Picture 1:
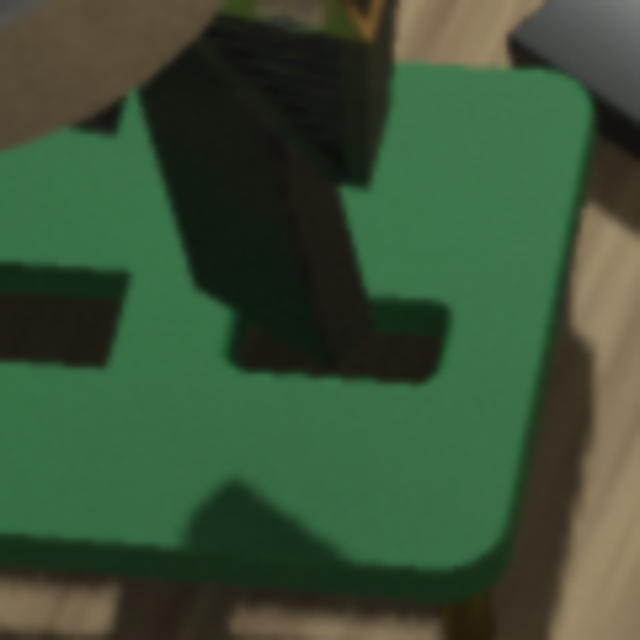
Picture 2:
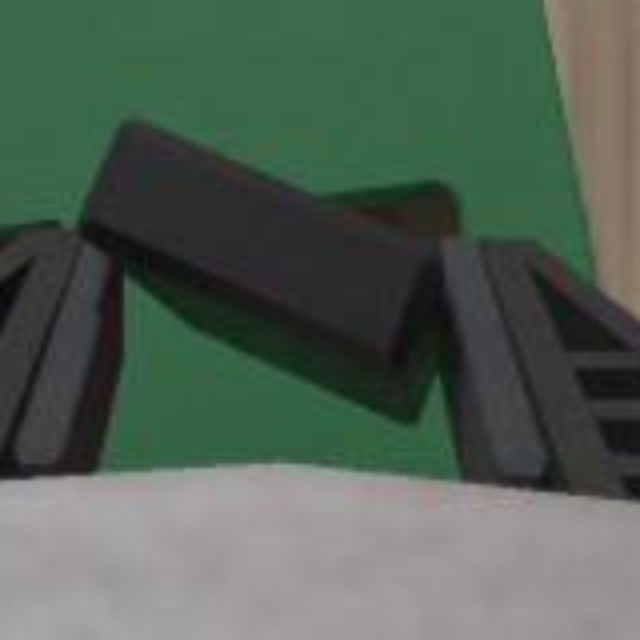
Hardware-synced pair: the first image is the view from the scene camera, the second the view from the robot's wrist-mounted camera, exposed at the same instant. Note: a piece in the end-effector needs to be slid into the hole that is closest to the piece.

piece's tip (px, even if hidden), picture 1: (285, 311)
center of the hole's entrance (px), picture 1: (337, 336)
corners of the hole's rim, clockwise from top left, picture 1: (240, 290), (451, 306), (434, 383), (221, 366)
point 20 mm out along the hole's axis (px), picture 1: (310, 205)
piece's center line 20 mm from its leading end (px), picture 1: (247, 175)
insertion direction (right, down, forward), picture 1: [0.10, 0.65, 0.75]
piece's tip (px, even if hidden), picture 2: (314, 332)
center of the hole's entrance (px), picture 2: (335, 261)
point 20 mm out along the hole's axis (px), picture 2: (333, 223)
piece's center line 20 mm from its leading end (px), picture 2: (295, 301)
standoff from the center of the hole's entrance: 11.6 mm
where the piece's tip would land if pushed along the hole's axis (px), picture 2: (317, 347)
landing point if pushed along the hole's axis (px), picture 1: (301, 386)

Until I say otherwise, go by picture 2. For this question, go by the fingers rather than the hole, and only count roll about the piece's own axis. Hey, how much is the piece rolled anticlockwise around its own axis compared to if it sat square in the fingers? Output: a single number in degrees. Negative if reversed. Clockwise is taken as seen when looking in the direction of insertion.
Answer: -22

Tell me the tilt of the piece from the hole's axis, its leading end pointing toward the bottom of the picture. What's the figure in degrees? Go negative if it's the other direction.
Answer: 0

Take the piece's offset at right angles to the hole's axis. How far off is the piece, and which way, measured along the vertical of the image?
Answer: 6.3 mm toward the bottom

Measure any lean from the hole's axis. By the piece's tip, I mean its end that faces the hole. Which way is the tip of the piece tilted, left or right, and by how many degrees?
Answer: Right, 3 degrees

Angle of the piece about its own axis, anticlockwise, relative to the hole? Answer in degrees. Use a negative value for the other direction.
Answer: -30

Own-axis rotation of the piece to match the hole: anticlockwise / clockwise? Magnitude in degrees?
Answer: anticlockwise, 30 degrees
